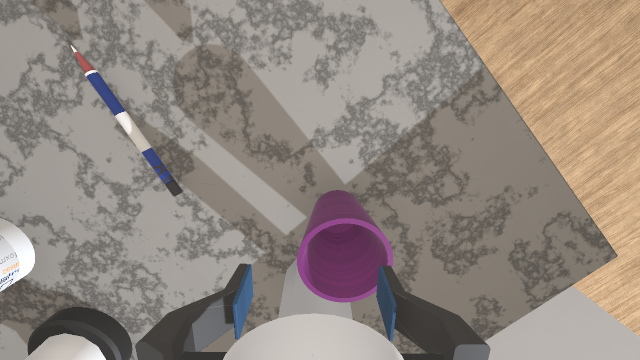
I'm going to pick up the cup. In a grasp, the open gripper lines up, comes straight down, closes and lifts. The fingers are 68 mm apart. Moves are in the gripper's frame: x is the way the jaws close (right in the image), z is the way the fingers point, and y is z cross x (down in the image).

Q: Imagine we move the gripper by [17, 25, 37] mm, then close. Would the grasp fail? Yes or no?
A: No

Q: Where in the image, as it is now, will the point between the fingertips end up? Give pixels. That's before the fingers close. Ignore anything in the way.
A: [340, 278]

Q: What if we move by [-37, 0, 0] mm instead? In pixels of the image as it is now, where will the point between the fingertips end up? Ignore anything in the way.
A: [247, 279]

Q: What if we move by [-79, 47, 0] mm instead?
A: [180, 347]
